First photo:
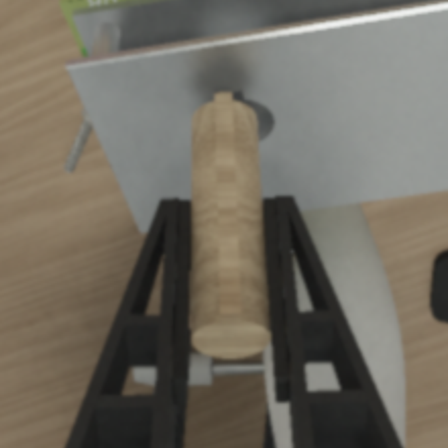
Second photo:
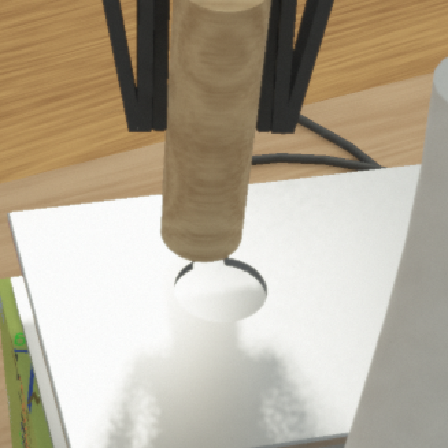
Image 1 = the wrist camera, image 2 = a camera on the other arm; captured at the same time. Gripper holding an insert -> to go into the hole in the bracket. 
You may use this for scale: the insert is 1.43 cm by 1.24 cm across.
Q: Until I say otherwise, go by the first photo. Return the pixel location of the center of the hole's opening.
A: [238, 123]
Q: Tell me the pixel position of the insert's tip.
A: [224, 121]
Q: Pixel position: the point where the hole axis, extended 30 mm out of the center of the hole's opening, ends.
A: [243, 255]
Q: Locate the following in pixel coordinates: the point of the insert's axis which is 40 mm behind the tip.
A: [230, 319]
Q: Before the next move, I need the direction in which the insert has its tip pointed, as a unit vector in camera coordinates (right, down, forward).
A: [-0.03, -0.70, 0.72]
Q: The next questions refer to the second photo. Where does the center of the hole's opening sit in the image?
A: [220, 288]
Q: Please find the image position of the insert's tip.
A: [201, 232]
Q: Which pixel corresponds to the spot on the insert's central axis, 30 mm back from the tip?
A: [215, 68]
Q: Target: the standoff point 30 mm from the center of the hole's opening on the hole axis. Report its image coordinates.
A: [235, 125]
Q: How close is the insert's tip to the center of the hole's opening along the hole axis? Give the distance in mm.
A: 5.1 mm
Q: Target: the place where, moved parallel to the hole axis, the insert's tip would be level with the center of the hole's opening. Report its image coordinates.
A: [199, 258]
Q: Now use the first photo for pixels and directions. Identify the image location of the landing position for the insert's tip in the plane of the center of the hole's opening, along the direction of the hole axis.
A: [223, 101]
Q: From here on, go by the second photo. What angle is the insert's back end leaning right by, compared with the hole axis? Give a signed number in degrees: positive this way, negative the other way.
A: 0.6
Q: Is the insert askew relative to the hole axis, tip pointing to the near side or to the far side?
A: Far side
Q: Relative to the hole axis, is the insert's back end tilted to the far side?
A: No
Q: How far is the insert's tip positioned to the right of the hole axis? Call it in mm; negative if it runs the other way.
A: -3.6
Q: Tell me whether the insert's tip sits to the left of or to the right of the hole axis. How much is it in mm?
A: Left, 3.6 mm
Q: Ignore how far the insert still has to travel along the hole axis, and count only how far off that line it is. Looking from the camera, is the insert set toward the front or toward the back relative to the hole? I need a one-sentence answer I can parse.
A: It is set toward the back.
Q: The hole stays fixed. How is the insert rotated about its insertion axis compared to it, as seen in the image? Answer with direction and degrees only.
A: clockwise 10.9 degrees
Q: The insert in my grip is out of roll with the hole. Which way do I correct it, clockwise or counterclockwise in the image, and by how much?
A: Counterclockwise, by 10.9°.
